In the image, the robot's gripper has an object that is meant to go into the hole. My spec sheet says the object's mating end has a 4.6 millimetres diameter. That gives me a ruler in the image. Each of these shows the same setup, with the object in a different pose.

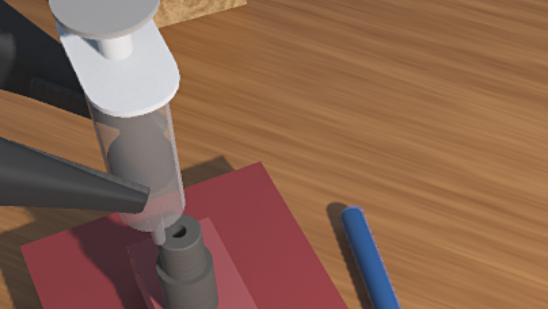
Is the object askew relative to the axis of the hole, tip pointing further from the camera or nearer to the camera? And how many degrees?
Further, 4 degrees
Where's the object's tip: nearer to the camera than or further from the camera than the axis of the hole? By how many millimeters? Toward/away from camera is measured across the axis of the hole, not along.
Nearer, 7.8 mm
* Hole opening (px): [178, 231]
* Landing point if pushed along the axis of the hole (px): [162, 255]

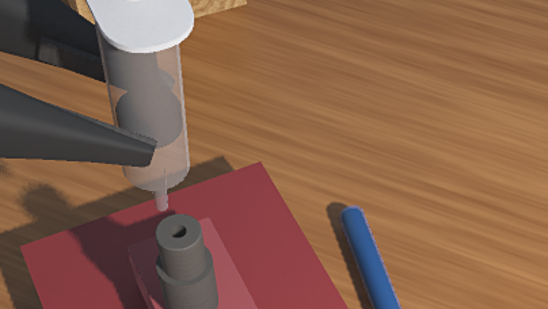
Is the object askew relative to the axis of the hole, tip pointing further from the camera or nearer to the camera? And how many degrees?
Further, 2 degrees
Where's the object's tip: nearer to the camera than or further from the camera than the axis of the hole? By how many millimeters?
Further, 1.0 mm
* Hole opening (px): [178, 231]
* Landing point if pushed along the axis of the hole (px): [167, 230]

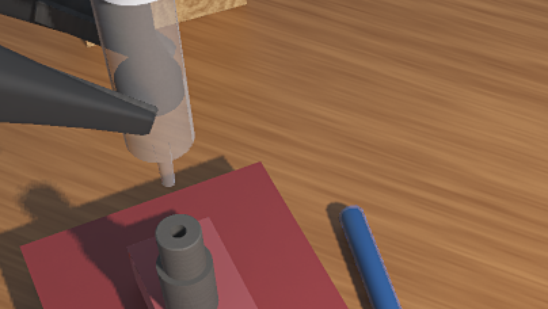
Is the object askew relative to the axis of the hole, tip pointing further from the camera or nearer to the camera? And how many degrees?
0 degrees
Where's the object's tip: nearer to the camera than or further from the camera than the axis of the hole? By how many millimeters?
0.0 mm
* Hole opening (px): [178, 231]
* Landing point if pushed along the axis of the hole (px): [178, 231]

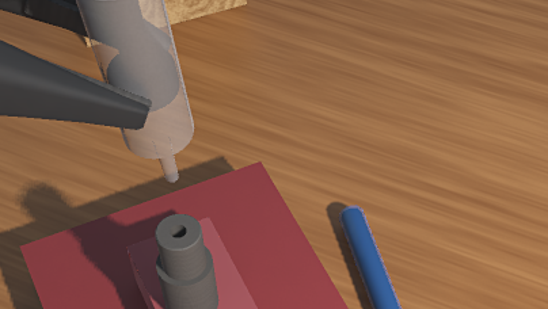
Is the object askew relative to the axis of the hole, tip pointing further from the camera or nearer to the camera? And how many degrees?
0 degrees
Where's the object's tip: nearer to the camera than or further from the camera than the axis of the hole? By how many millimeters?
Nearer, 3.1 mm
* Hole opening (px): [178, 231]
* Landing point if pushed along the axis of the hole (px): [183, 238]

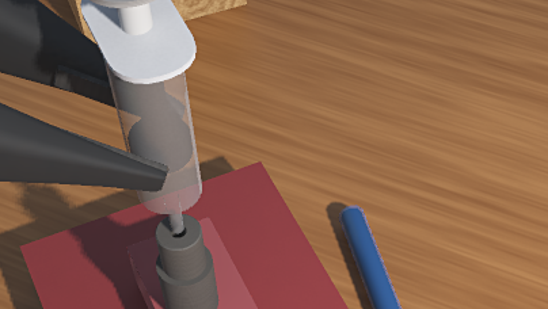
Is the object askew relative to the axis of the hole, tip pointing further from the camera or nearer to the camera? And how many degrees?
0 degrees
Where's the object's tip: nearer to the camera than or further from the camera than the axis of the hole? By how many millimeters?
0.0 mm
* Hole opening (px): [178, 231]
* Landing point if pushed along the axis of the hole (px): [178, 231]

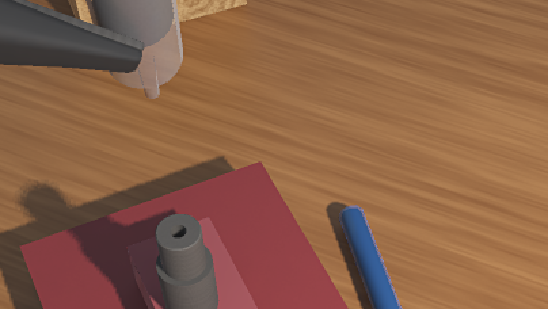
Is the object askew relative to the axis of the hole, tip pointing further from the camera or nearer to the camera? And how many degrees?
Further, 18 degrees
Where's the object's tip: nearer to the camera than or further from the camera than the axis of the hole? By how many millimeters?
Further, 1.6 mm
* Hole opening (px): [178, 231]
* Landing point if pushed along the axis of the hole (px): [178, 227]

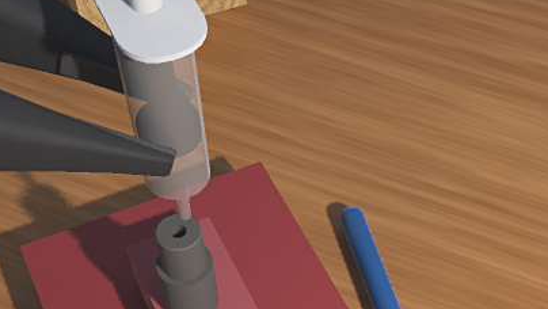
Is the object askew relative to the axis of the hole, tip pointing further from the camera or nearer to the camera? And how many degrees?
0 degrees
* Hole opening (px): [178, 231]
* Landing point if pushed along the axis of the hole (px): [187, 230]

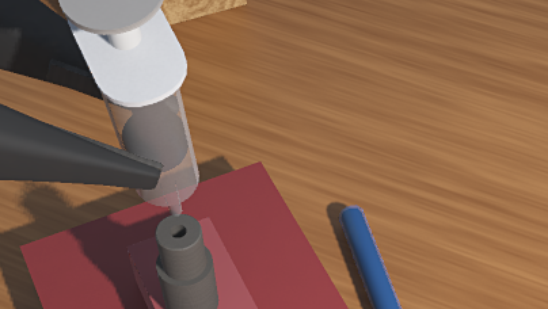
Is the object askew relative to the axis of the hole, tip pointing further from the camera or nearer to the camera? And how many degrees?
Further, 8 degrees
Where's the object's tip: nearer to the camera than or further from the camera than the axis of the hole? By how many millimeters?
Further, 3.7 mm
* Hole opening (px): [178, 231]
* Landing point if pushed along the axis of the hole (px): [178, 221]
